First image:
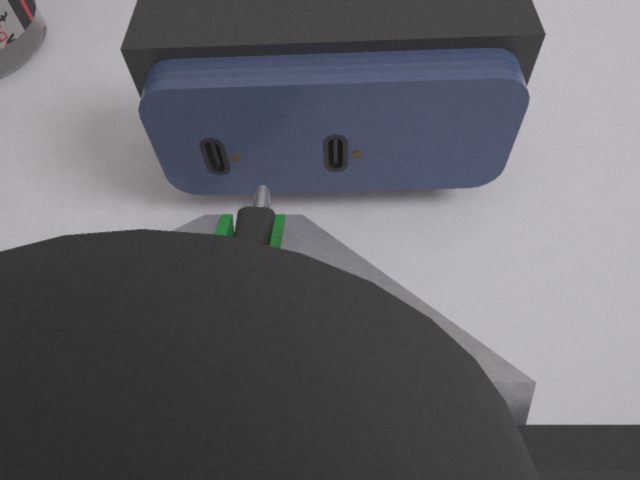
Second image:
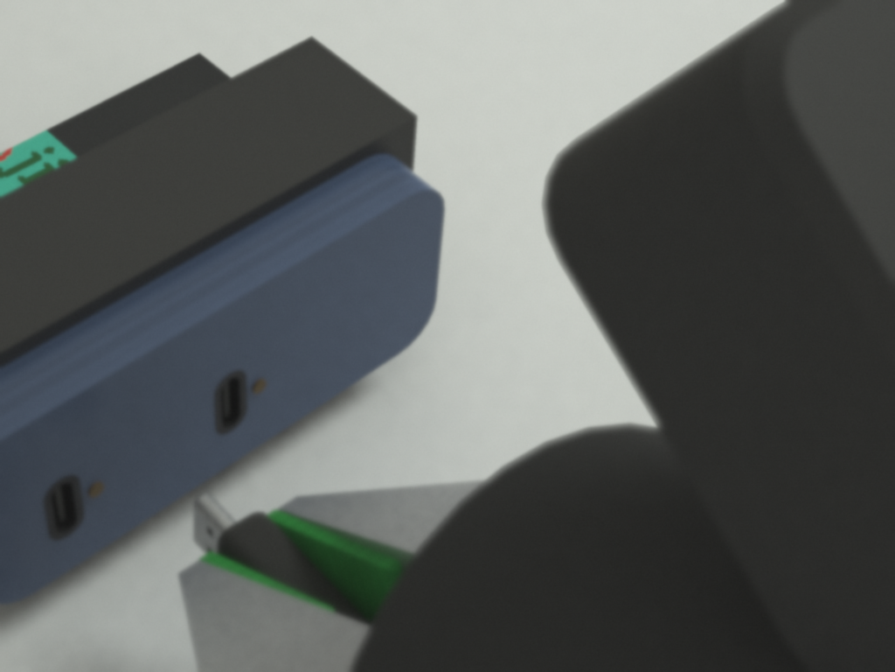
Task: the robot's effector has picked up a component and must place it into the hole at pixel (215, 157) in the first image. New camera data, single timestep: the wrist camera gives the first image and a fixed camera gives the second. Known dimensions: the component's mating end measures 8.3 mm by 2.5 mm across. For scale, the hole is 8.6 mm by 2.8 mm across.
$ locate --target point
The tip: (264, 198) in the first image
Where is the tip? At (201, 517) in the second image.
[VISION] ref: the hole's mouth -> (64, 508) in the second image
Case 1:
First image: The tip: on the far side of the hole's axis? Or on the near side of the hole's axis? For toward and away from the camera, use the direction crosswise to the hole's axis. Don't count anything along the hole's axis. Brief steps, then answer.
The first image: tip at (264, 198), hole at (215, 157)
The second image: tip at (201, 517), hole at (64, 508)
Let g be the gap along the axis, d the offset away from the first image's camera, and s the offset to the right in the first image
s ≈ 10.0 mm
In the first image it looks 5.9 mm out along the axis: 0.74 g + 0.67 d - 0.04 s = 5.9
In the second image it looks 10.1 mm across the axis (right is positive): -0.56 d + 0.83 s = 10.1
Solving: g = 11.4 mm, d = -3.2 mm
Final answer: near side
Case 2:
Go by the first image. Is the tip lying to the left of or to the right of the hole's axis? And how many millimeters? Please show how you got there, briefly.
Tip at (264, 198), hole at (215, 157)
Gap along the axis ≈ 11.4 mm
Pushed straight in, it lands at (267, 153)
Its miss has a component of 51.5 px right
Scale that way ≈ 5.15 px/mm
Offset = 51.5 / 5.15 = 10.0 mm
Final answer: right, 10.0 mm
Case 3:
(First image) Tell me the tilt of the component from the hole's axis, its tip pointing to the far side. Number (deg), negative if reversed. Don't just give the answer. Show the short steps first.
If it were straight, the component would be seen about 52° from end-on
It's seen about 52° from end-on
Its rear end leans 52 - 52 = 0°
Final answer: 0
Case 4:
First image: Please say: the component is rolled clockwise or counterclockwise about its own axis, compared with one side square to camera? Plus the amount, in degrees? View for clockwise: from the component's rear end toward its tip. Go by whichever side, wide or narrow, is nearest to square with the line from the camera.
counterclockwise, 10 deg
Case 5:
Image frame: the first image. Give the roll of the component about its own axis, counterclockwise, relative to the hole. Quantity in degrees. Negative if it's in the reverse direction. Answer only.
-2
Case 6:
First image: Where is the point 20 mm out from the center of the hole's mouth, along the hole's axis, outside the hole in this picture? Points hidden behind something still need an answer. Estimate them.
(202, 241)
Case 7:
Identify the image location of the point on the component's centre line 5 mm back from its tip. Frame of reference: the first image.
(261, 220)
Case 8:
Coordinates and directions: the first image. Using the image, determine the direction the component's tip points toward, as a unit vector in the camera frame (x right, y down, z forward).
[0.04, -0.83, 0.56]
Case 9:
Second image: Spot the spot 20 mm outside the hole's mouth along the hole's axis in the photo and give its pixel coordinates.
(173, 622)
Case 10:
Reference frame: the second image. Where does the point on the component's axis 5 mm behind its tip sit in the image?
(228, 545)
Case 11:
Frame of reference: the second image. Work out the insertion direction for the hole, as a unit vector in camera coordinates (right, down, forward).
[-0.69, -0.57, 0.45]
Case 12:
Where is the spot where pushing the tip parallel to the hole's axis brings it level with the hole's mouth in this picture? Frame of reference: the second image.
(139, 456)
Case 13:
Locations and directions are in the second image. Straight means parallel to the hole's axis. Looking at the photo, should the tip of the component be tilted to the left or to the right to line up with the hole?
To the left.
